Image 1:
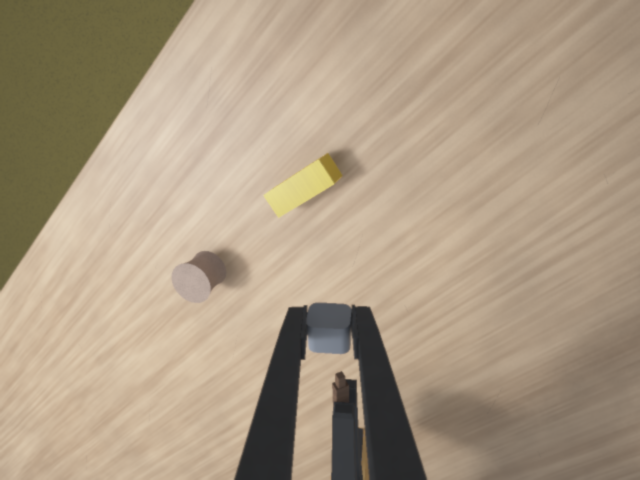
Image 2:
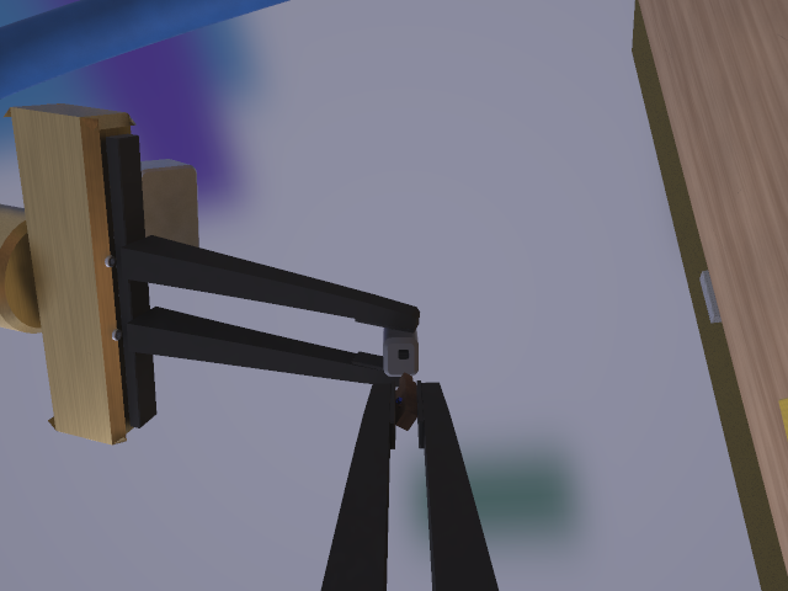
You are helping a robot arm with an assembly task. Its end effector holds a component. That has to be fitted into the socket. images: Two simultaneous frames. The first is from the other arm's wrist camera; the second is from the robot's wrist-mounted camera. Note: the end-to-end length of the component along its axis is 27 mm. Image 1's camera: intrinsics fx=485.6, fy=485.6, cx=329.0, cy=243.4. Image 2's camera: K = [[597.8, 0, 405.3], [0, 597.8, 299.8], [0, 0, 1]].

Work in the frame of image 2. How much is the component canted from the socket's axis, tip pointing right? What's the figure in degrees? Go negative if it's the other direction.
+1

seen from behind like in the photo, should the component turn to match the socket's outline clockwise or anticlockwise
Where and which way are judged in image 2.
anticlockwise

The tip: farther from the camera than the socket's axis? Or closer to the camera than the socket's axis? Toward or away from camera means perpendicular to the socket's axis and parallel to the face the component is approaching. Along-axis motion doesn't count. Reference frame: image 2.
Closer

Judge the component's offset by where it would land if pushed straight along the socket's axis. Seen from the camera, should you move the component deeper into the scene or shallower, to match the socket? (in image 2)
Deeper

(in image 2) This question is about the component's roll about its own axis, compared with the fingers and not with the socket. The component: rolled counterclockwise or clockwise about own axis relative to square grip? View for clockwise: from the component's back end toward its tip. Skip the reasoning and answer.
Clockwise

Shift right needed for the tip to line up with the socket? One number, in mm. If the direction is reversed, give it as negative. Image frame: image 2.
-0.4
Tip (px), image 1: (340, 374)
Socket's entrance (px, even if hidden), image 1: (335, 341)
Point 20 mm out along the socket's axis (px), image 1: (337, 373)
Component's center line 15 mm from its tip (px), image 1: (340, 396)
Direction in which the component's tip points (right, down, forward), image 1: [-0.03, -0.81, -0.58]
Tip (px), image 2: (406, 377)
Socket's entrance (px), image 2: (403, 354)
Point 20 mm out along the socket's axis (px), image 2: (405, 379)
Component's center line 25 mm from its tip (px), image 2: (406, 416)
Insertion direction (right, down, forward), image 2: [-0.03, -0.35, 0.93]
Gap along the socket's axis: 21.6 mm
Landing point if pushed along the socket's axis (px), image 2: (404, 351)
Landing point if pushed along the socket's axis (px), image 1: (339, 341)

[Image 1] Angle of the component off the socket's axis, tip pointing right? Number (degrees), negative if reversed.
+1
